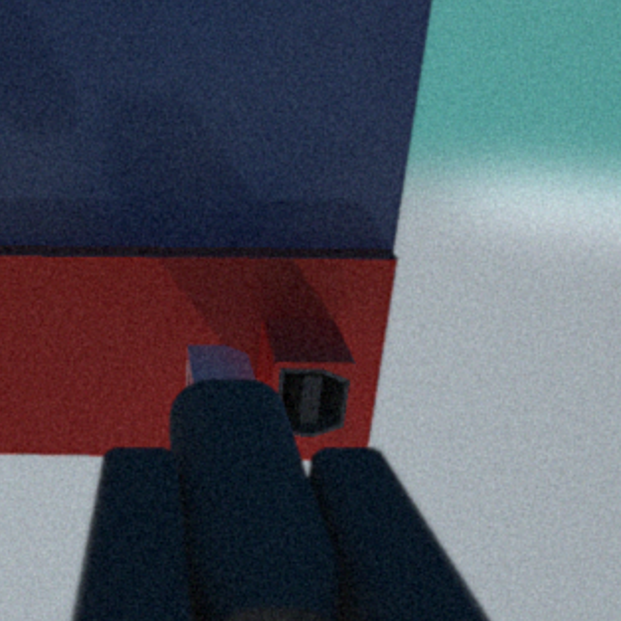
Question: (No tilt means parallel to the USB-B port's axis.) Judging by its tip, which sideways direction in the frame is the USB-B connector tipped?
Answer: Left

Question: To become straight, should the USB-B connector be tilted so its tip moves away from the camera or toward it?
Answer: It should be tilted so its tip moves away from the camera.

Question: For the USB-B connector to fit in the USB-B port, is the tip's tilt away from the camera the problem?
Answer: No

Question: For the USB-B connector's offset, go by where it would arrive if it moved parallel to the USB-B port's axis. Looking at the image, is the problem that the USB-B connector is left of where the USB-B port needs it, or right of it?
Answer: It's left of it.

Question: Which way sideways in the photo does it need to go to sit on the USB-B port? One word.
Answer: right

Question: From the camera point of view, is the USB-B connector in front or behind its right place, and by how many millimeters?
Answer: In front, 7.2 mm

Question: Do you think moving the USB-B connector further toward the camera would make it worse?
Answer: Yes

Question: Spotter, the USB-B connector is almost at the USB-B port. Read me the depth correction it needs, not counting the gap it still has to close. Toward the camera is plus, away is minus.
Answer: -7.2 mm
